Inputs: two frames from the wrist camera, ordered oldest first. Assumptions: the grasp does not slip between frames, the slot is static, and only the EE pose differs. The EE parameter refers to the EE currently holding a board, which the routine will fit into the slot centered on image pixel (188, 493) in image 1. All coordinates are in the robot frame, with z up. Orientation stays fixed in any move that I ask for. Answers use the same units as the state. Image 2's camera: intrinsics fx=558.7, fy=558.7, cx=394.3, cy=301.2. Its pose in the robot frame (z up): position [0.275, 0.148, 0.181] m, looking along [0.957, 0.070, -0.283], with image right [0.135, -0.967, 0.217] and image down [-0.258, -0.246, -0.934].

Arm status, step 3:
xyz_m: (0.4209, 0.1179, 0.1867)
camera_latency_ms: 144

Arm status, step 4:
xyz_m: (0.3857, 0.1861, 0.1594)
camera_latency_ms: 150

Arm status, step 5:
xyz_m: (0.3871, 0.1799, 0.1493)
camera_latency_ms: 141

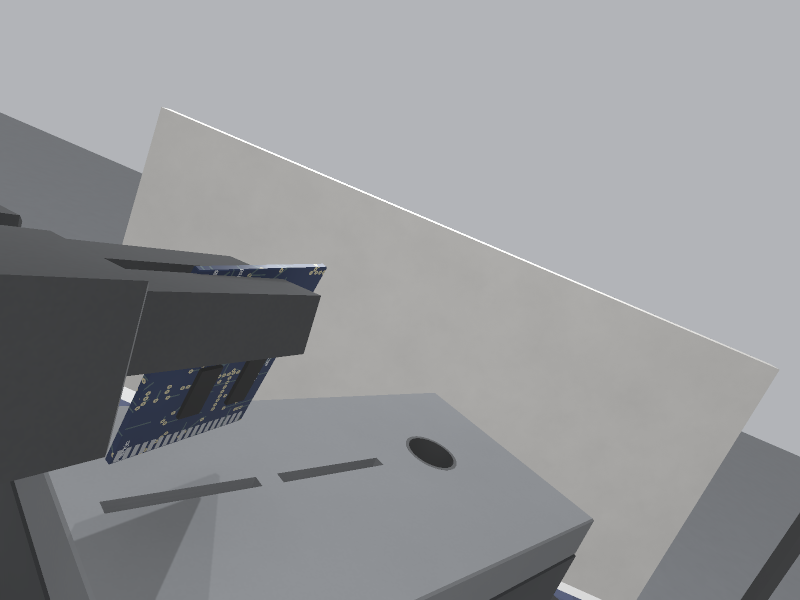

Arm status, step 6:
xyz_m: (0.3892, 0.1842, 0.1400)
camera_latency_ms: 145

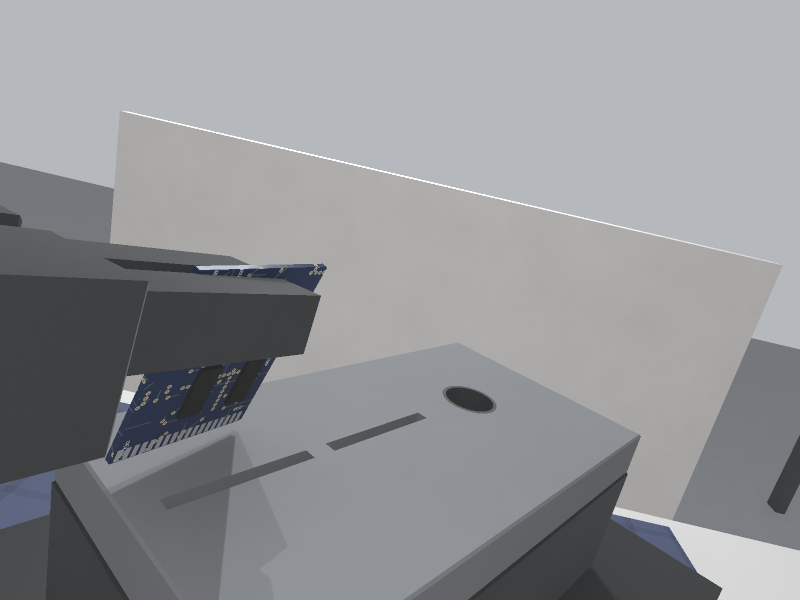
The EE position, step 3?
(0.4209, 0.1179, 0.1867)
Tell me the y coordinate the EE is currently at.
0.1842 m
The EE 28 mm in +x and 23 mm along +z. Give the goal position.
(0.4172, 0.1842, 0.1630)
